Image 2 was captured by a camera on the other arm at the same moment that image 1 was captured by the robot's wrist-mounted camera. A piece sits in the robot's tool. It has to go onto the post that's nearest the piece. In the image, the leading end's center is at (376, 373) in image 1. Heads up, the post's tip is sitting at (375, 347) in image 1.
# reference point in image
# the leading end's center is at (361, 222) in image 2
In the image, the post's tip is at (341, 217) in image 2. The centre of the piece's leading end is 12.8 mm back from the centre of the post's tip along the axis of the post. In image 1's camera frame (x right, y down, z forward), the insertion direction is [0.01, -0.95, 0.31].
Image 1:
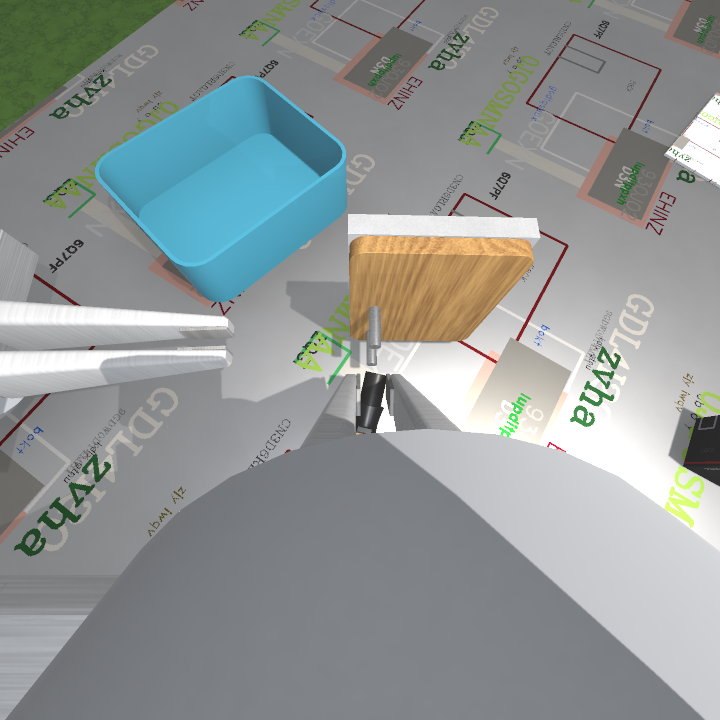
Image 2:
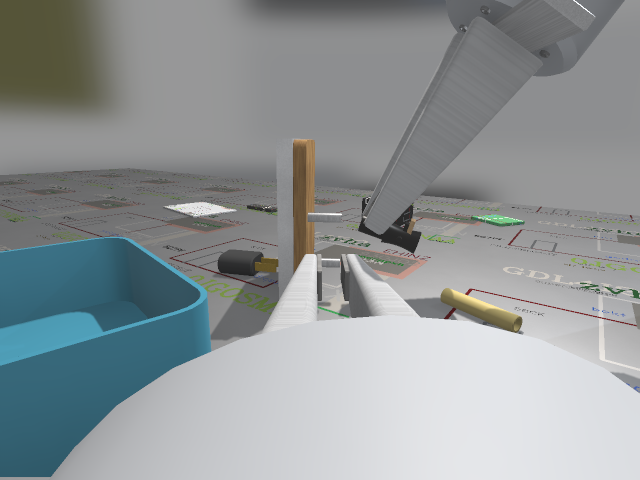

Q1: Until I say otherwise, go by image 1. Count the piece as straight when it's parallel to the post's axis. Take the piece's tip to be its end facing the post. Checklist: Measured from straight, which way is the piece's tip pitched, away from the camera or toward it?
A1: The tip is pitched 16° toward the camera.

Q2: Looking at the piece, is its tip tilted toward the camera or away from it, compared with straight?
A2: toward

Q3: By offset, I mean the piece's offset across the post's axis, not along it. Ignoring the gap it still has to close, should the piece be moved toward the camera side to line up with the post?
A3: Yes

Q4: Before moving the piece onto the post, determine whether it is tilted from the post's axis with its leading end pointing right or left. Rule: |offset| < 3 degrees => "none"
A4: Right

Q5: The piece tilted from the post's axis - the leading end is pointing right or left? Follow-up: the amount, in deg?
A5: Right, 13 degrees
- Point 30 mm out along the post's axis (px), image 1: (375, 406)
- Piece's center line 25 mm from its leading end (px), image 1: (365, 422)
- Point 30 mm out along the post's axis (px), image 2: (388, 218)
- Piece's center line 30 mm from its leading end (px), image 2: (406, 239)
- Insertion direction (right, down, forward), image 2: [-1.00, -0.02, 0.06]
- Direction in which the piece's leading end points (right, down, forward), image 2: [-0.92, -0.34, 0.18]
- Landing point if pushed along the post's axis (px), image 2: (341, 222)
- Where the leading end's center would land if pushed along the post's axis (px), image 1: (376, 349)

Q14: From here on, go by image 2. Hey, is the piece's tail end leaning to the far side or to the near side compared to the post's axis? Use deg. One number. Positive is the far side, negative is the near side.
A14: -9

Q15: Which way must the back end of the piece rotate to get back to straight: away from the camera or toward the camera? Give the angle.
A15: Away from the camera, 9°
